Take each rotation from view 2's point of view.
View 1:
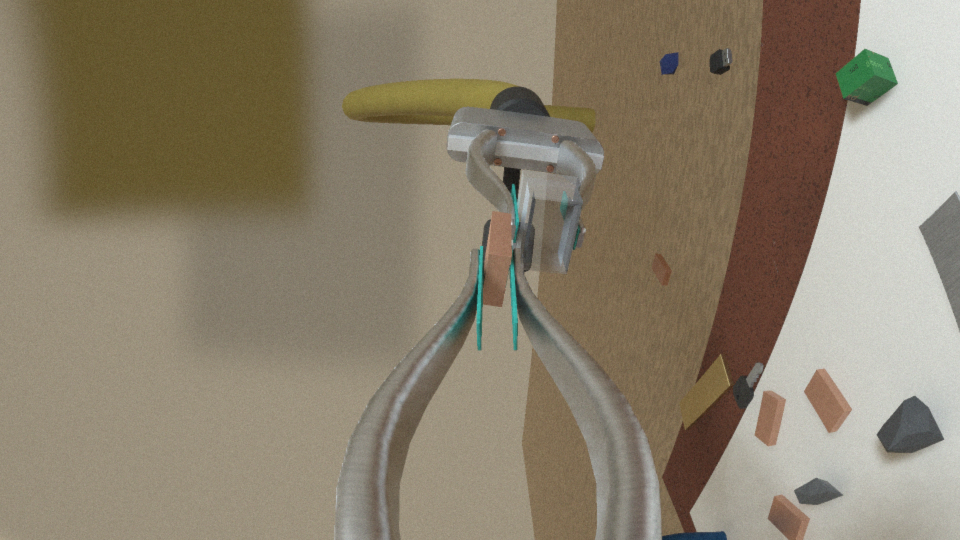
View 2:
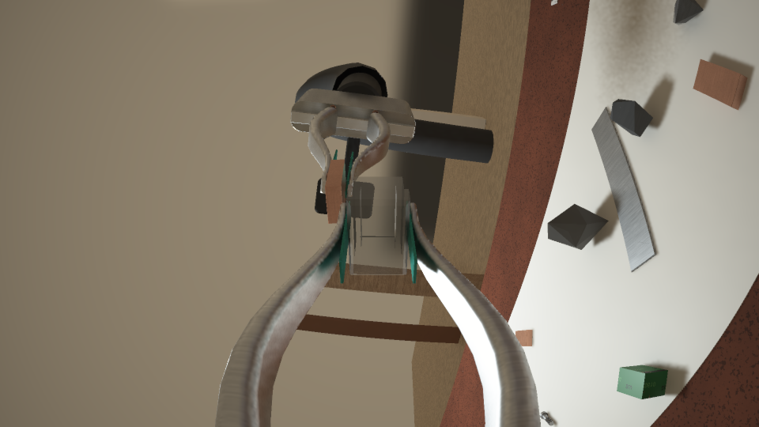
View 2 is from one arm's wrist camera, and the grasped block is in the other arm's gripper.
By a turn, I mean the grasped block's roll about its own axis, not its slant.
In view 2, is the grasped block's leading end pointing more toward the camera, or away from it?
toward

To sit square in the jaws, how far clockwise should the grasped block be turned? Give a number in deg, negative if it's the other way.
+9
